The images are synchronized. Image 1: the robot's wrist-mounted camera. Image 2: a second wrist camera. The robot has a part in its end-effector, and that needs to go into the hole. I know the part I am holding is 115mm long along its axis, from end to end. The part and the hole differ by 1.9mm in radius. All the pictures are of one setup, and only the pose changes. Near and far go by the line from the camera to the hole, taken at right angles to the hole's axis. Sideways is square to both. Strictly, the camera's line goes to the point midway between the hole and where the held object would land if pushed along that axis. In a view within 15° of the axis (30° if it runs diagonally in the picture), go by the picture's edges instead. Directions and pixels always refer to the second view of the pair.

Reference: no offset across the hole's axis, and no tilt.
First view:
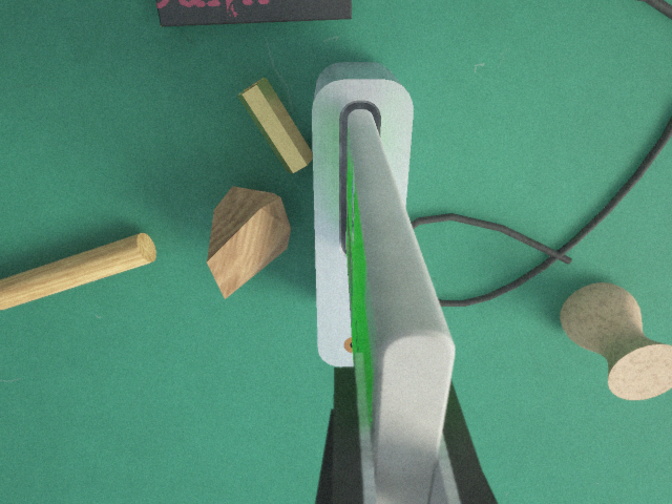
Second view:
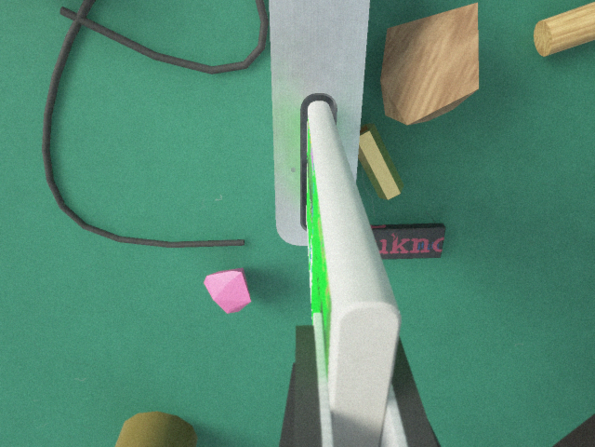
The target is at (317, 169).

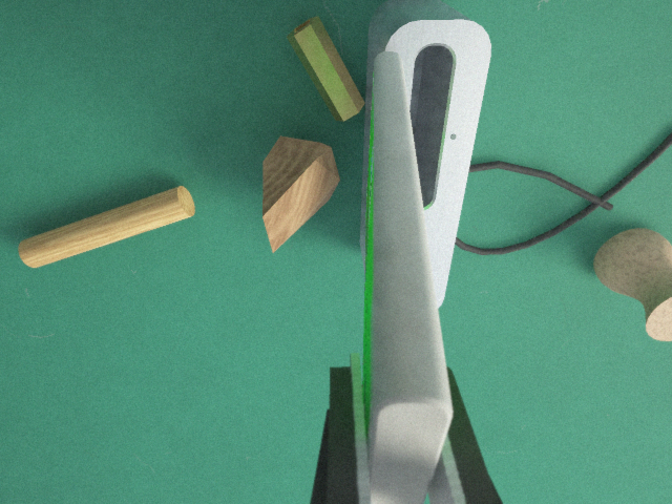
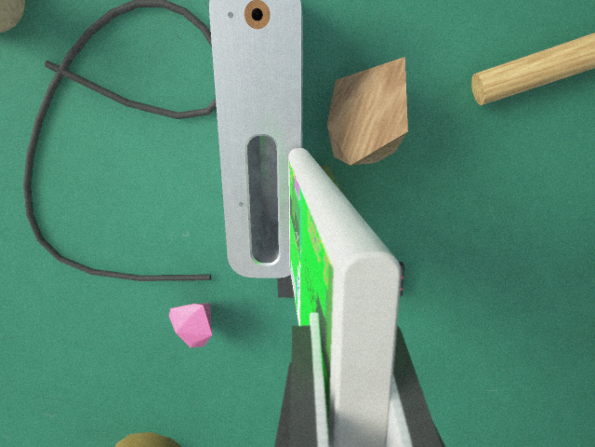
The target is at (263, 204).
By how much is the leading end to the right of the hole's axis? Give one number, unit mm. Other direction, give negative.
15.7
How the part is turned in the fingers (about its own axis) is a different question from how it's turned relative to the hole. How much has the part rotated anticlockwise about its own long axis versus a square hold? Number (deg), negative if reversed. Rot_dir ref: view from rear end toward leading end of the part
-0.1

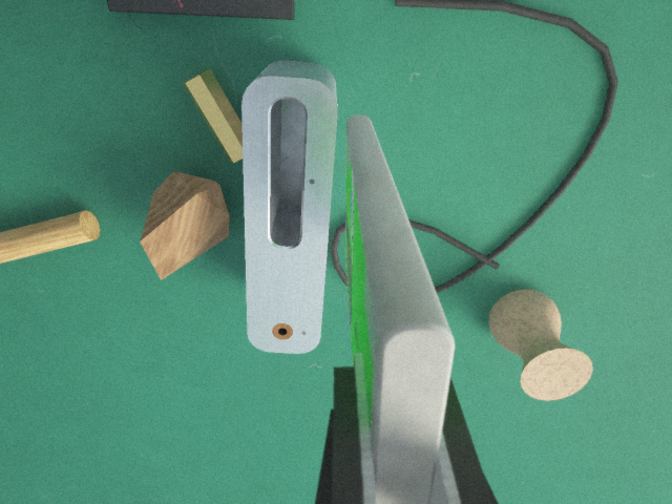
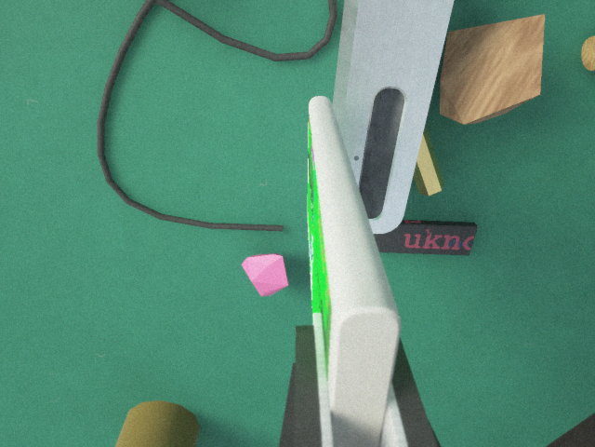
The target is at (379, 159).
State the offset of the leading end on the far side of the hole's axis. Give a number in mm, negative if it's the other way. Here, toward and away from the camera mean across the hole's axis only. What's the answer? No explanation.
-10.9
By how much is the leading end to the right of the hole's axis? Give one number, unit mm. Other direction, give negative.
-24.1
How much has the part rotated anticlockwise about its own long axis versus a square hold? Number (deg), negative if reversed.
0.0

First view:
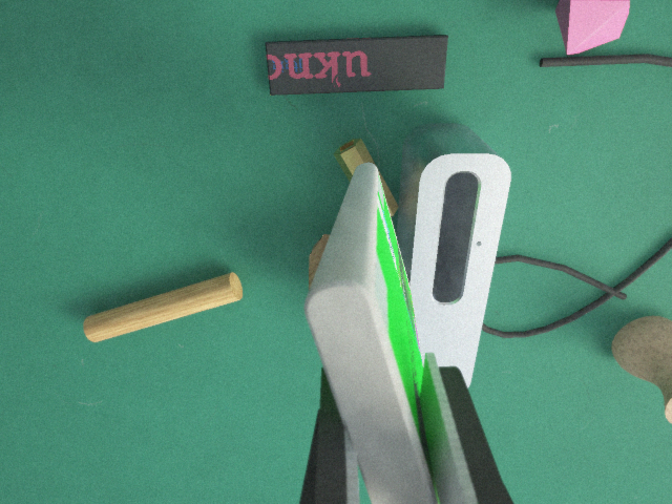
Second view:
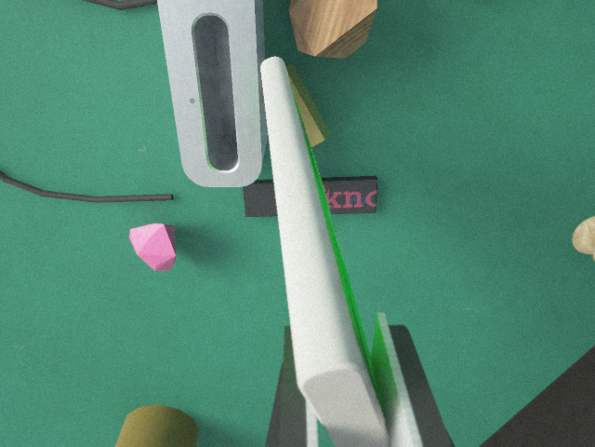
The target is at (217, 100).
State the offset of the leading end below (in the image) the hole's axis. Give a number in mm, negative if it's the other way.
8.3
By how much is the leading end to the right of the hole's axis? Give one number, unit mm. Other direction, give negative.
29.4
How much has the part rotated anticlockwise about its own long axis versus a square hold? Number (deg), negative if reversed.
16.9
